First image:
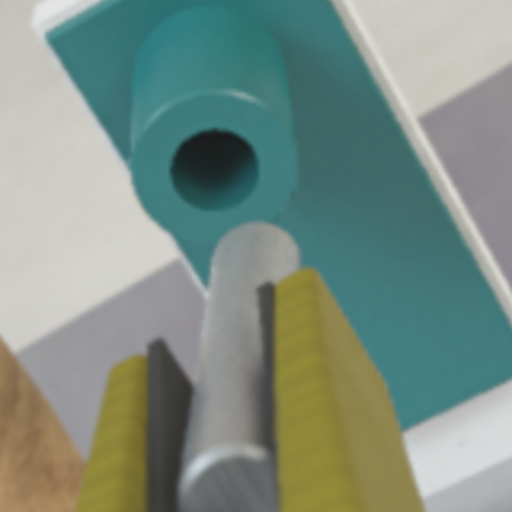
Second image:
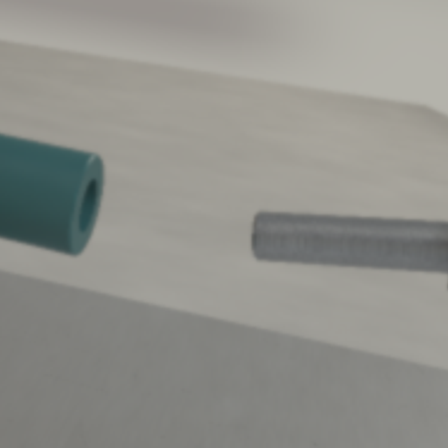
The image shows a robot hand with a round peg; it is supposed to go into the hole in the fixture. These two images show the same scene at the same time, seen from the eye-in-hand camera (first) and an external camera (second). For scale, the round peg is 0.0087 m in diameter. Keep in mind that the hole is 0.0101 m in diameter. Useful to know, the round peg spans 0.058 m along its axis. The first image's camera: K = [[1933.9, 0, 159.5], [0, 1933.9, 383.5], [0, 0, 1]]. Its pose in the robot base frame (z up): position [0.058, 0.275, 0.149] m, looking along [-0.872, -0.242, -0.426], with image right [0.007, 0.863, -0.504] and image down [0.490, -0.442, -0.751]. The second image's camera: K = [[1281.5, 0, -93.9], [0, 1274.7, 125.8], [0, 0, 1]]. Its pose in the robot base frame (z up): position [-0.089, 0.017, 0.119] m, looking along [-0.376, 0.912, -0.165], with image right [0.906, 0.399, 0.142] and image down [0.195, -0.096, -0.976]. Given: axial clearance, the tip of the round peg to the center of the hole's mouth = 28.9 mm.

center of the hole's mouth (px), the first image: (215, 170)
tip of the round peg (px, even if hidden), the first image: (256, 263)
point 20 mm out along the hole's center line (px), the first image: (219, 247)
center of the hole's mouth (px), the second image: (88, 205)
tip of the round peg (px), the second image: (254, 235)
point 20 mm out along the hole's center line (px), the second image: (198, 230)
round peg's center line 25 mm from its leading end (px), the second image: (409, 245)
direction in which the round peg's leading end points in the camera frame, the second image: [-0.92, -0.03, 0.39]
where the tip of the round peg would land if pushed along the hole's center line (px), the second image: (95, 199)
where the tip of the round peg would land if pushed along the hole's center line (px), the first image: (245, 149)

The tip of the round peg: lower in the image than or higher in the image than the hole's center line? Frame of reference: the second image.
higher

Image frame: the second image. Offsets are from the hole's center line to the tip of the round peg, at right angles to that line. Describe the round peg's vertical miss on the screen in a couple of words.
Too far up

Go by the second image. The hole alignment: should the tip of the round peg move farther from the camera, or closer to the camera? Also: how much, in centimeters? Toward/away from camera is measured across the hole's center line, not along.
closer, 0.40 cm

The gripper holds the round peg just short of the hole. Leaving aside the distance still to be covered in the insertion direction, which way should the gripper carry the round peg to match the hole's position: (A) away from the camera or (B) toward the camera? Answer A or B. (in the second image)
B
